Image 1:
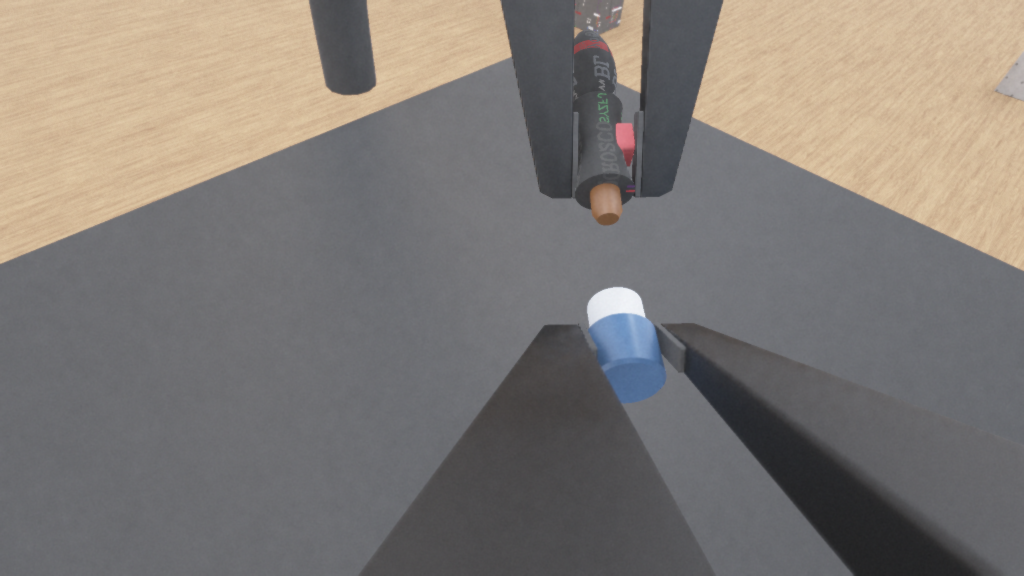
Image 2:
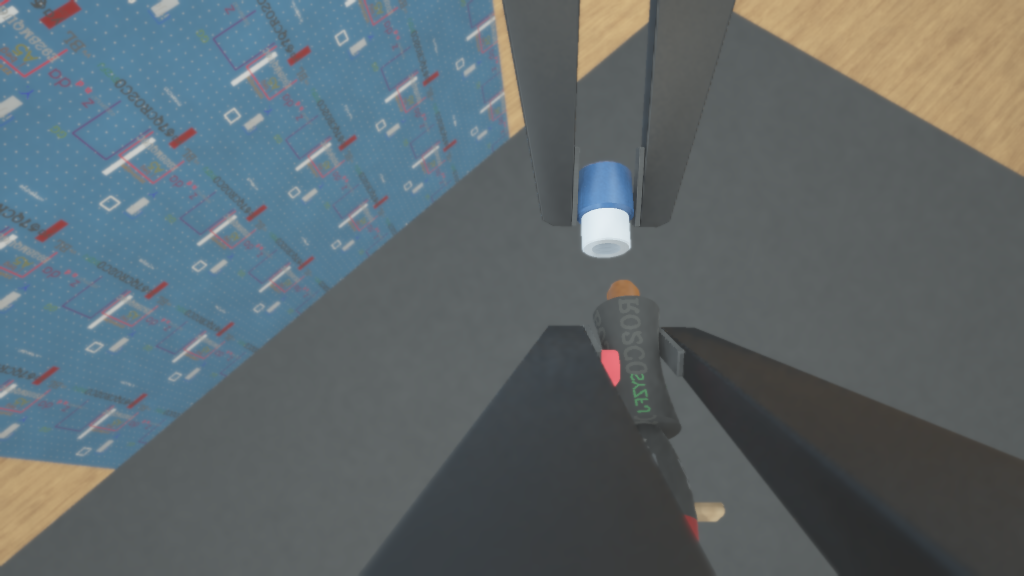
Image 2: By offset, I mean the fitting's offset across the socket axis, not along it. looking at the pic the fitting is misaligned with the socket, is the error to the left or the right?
to the right
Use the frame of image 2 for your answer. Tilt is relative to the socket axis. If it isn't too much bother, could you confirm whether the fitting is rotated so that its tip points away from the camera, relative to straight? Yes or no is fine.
Yes
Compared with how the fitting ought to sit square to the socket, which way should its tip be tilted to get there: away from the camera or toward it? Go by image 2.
Toward it
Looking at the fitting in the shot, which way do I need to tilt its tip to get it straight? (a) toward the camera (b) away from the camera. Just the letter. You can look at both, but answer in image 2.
a
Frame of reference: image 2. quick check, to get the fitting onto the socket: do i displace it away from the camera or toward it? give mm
away from the camera, 14.2 mm
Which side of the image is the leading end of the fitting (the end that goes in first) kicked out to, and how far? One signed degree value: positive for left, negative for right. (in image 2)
4°
